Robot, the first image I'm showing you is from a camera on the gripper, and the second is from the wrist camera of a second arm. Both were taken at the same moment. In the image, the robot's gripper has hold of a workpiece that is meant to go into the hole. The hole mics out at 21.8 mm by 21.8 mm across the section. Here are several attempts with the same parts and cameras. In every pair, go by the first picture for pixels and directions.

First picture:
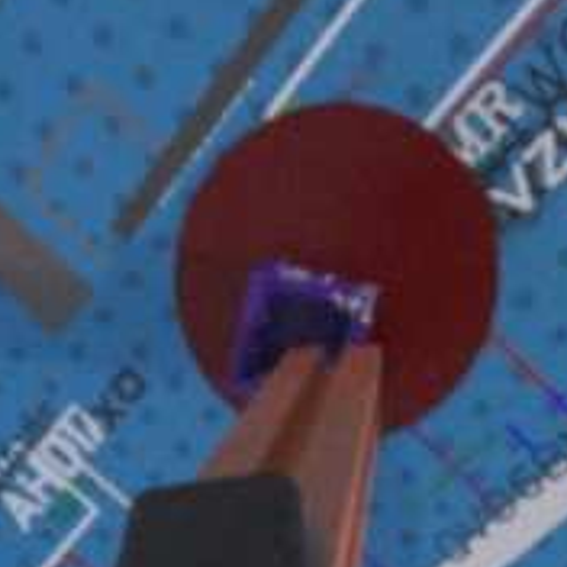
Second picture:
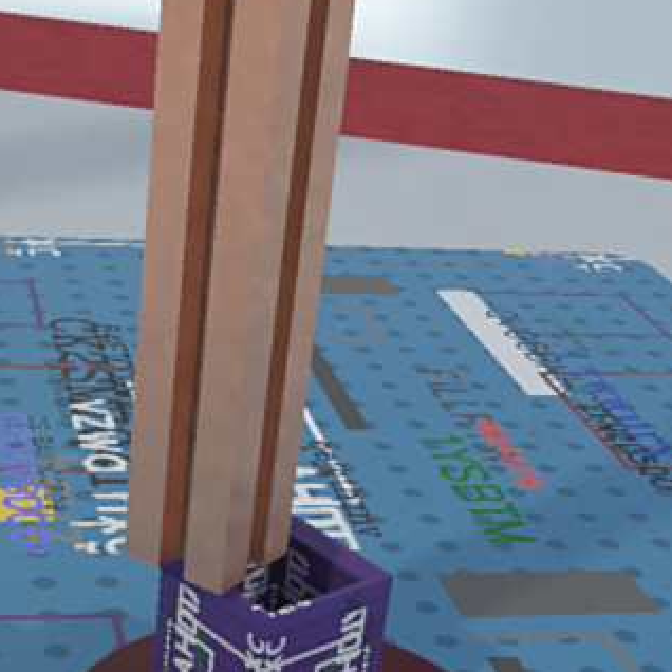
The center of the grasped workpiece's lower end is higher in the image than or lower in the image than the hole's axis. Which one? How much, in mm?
Lower, 8.7 mm
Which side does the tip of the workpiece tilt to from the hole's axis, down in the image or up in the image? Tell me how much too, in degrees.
0 degrees
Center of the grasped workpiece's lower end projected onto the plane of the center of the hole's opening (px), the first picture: [335, 389]

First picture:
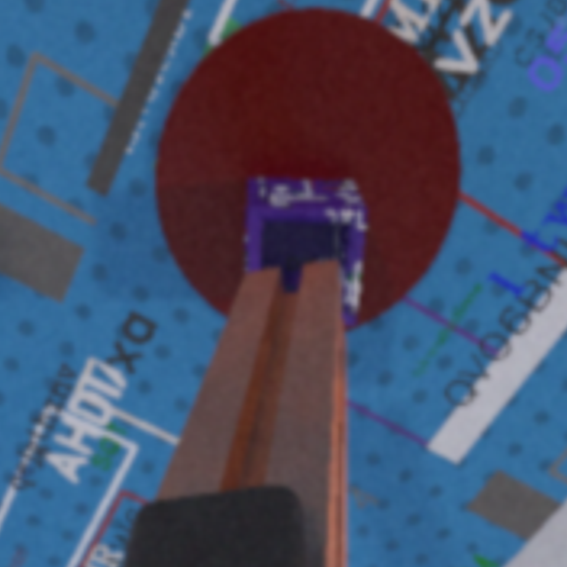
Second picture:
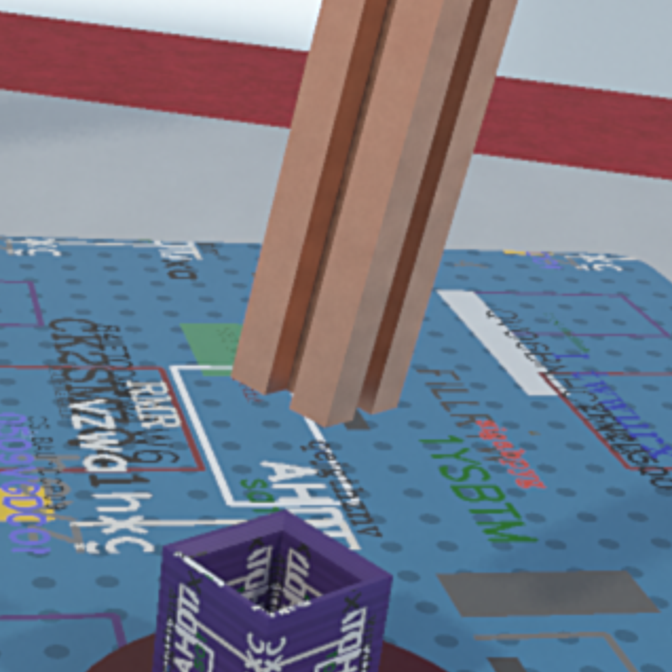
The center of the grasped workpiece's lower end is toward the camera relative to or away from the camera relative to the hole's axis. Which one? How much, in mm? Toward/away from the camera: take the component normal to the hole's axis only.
Toward, 1.0 mm
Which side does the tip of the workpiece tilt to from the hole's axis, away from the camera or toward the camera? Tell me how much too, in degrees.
Away, 5 degrees
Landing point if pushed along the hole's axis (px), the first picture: [290, 268]
